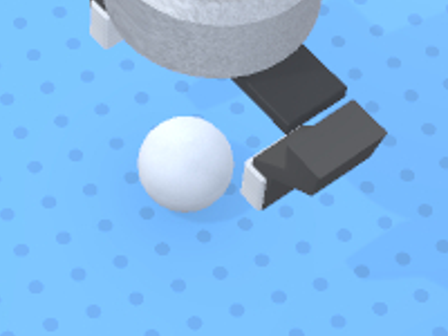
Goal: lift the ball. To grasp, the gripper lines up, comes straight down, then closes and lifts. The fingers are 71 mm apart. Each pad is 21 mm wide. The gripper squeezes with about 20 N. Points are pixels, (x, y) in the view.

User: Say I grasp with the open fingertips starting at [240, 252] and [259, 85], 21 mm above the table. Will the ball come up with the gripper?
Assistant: No.
